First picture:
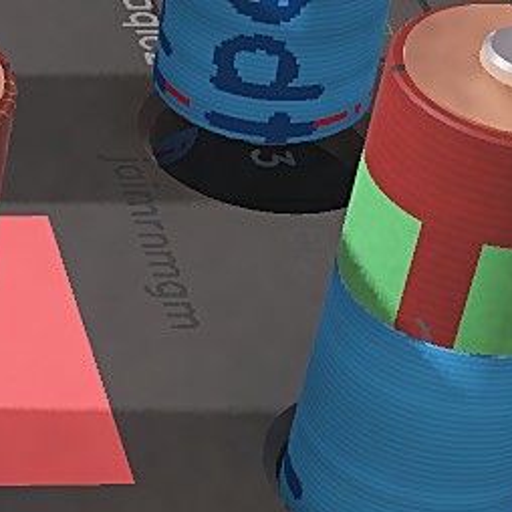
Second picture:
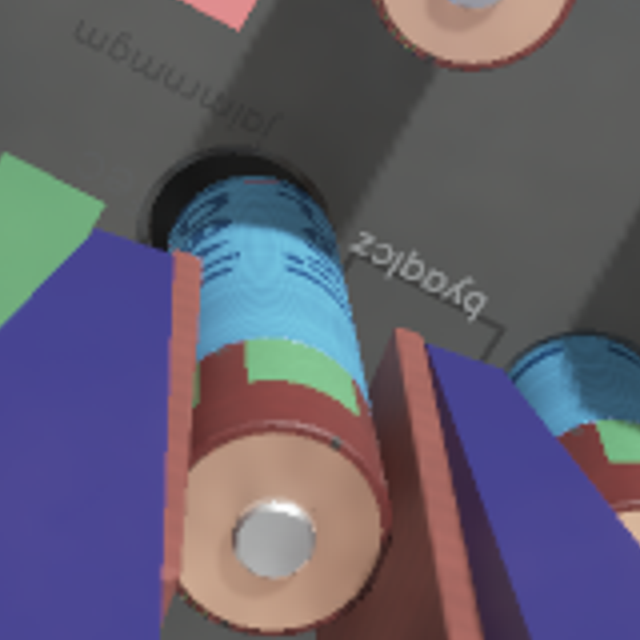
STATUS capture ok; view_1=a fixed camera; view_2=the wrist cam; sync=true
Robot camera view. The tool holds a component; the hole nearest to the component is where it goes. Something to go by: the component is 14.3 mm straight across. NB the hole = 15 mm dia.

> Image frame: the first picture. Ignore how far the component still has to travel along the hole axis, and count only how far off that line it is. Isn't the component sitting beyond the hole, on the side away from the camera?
Yes
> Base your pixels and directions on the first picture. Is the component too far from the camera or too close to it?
Too far from the camera, by 1 mm.
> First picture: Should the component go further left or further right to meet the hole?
right
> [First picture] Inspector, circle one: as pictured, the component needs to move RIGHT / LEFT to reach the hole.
Right
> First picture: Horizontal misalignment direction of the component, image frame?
left
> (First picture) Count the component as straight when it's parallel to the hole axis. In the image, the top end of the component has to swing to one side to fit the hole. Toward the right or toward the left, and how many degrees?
Toward the right, 3°
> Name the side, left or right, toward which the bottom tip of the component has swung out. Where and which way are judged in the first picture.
right
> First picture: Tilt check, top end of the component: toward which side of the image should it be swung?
Right
